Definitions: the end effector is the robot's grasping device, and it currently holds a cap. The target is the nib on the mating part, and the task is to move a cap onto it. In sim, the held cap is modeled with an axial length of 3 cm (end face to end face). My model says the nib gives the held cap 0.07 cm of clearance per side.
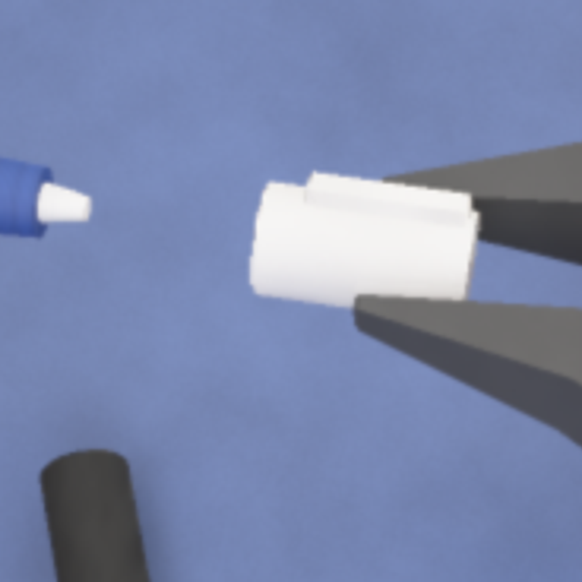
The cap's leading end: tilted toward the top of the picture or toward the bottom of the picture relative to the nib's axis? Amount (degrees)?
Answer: 0 degrees
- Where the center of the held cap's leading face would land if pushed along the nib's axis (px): [90, 212]
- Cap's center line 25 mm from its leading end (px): [437, 263]
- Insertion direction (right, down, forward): [-0.99, -0.16, 0.06]
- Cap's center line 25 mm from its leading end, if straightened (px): [437, 264]
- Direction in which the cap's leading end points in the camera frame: [-0.99, -0.15, 0.07]
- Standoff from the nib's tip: 25.0 mm
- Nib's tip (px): [87, 209]
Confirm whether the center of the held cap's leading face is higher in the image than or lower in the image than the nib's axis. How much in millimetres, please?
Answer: Lower, 0.4 mm
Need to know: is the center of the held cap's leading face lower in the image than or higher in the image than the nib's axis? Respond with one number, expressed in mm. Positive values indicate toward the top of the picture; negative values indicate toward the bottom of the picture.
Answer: -0.4
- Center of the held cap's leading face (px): [262, 238]
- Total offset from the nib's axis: 2.0 mm
